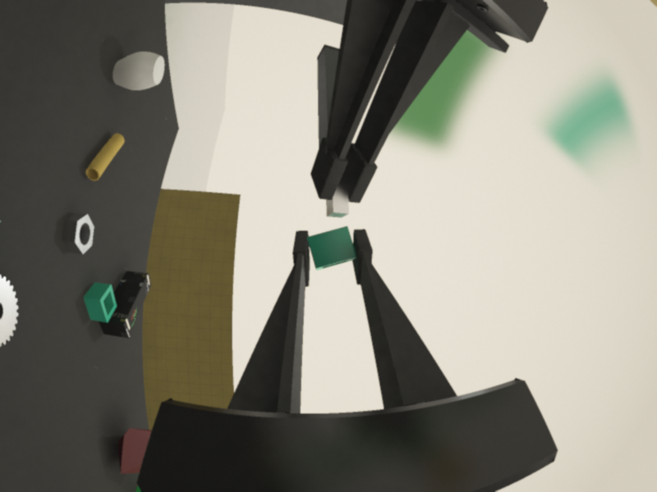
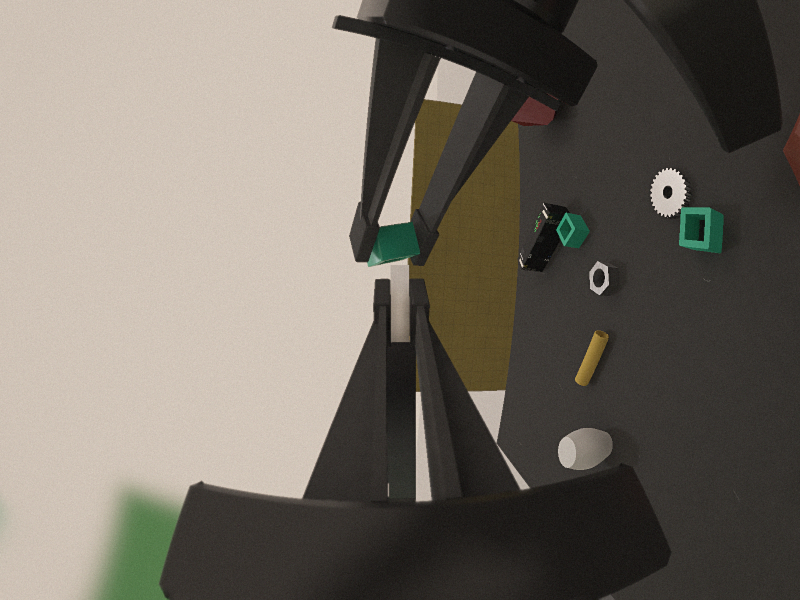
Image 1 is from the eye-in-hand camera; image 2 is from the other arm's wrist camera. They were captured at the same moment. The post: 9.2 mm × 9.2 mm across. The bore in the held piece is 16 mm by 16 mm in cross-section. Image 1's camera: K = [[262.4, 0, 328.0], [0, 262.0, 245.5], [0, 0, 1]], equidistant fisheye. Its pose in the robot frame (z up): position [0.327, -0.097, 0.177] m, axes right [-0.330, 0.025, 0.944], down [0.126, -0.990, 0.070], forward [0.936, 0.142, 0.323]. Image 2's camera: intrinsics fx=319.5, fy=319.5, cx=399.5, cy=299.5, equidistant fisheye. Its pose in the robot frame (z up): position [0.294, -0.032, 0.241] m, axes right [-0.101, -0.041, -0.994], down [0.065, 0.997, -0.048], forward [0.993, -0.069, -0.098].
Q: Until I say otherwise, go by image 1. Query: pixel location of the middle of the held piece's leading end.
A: (327,235)
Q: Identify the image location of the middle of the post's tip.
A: (337,215)
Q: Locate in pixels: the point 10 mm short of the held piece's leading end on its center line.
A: (331,250)
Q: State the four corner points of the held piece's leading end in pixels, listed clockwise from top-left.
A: (306,236), (347,225), (344,233), (308,243)
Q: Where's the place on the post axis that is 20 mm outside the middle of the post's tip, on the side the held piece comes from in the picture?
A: (339,251)
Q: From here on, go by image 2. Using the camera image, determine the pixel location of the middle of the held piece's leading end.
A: (393,260)
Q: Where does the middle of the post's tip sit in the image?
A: (399,266)
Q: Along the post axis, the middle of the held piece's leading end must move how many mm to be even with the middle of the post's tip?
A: 6.9 mm
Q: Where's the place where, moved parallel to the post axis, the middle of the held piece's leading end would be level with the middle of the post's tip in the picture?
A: (393,272)
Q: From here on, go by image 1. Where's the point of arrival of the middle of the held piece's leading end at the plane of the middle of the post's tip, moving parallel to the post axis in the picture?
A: (326,224)
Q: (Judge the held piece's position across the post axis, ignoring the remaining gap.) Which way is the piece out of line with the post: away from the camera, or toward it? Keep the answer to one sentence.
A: It is out of line away from the camera.
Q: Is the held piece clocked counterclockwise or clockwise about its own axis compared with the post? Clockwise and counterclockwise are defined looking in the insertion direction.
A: counterclockwise
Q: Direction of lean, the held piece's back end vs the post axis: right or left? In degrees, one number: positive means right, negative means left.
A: 14
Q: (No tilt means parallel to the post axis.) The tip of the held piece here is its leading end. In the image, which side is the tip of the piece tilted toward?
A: Left
